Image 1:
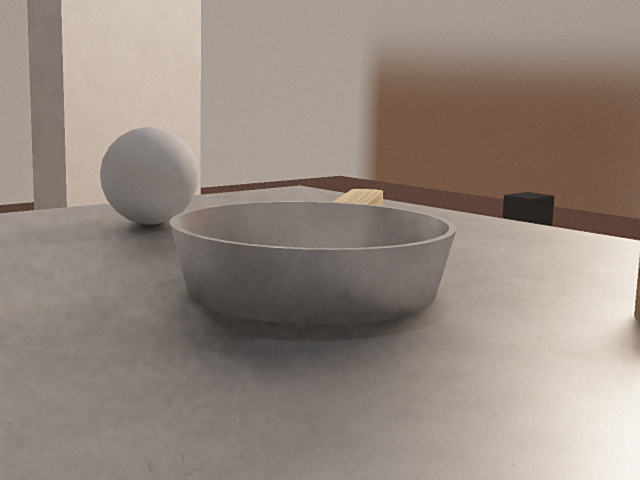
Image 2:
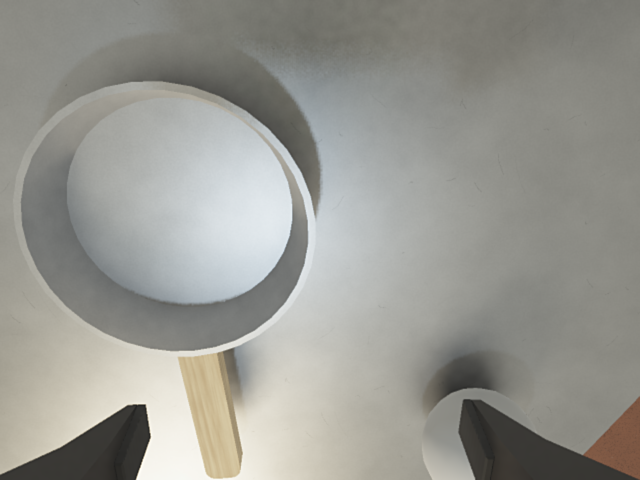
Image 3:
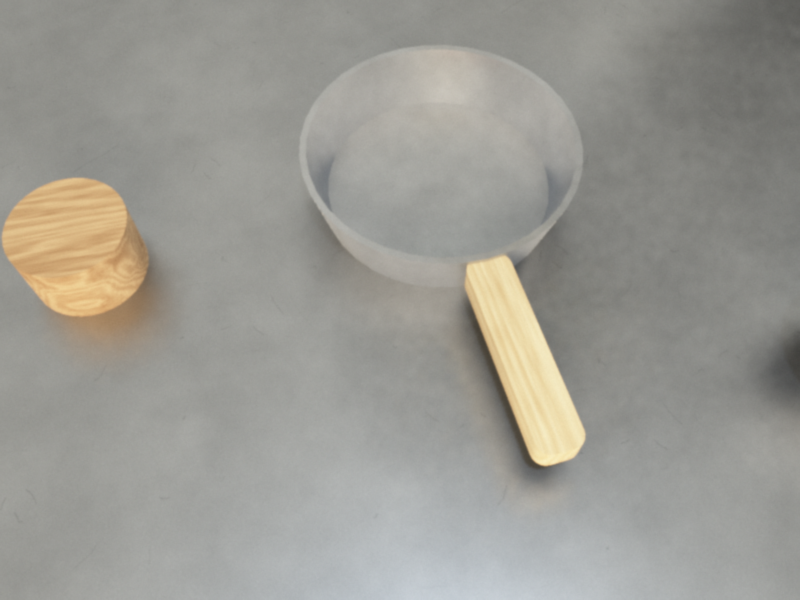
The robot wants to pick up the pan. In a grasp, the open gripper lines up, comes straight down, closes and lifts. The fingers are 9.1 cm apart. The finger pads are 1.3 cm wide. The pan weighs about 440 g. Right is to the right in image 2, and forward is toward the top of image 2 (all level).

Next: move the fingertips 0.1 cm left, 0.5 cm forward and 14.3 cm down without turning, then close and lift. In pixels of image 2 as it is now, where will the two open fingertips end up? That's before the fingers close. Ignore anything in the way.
(217, 219) and (388, 218)

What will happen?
It swings in the fingers, since they grip too far from its center of mass.

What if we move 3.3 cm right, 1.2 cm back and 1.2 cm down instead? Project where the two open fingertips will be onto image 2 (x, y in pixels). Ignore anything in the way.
(267, 418) and (546, 414)

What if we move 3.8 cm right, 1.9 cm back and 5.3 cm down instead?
(286, 360) and (512, 357)

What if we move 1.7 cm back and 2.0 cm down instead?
(171, 416) and (439, 412)

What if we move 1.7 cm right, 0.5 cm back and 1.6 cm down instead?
(216, 394) and (496, 390)
